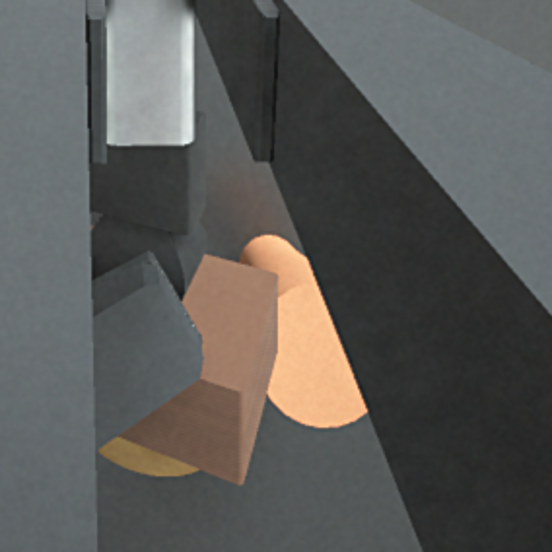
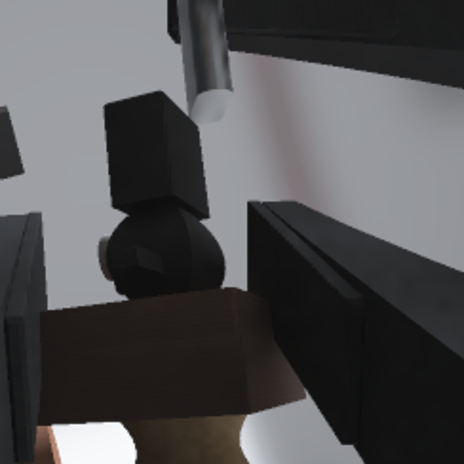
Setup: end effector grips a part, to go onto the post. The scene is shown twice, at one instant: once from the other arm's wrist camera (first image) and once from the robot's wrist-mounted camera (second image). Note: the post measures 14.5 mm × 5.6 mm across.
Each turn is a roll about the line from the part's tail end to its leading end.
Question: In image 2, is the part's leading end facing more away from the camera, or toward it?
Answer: away
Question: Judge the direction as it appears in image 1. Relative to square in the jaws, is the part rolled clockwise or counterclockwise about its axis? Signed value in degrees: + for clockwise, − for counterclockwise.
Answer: 25
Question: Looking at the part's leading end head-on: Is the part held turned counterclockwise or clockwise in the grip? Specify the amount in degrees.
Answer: clockwise, 25 degrees
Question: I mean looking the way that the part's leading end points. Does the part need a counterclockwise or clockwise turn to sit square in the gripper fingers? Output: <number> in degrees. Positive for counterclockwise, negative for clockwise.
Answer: -25
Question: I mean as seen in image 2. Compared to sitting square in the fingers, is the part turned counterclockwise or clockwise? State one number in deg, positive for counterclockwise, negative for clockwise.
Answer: 25
